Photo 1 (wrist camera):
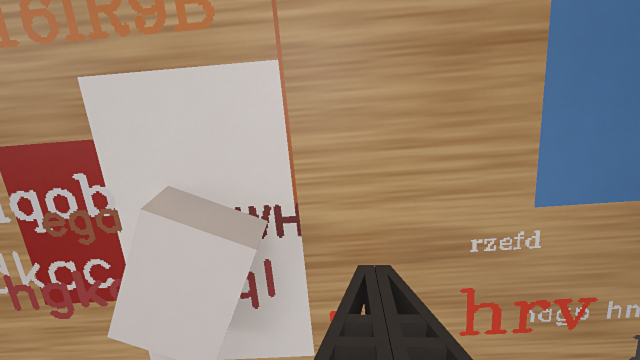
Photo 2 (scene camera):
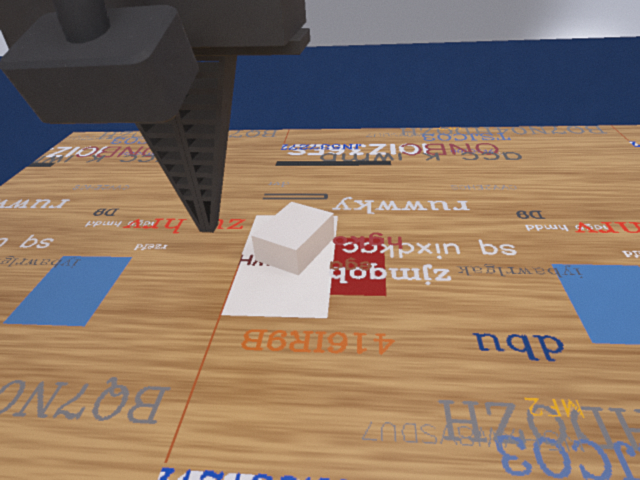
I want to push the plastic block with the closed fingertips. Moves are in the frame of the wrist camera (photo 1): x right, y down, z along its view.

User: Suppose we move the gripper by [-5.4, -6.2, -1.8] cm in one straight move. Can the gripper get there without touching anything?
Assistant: Yes

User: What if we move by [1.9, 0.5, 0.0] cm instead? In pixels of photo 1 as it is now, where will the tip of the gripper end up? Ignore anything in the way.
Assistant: [446, 296]

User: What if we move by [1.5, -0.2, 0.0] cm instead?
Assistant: [432, 271]

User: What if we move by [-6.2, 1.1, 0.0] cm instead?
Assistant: [133, 320]

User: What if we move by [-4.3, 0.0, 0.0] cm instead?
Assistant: [207, 278]

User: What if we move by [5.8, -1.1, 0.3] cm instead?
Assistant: [590, 235]

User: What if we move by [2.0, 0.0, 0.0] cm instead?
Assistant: [451, 278]
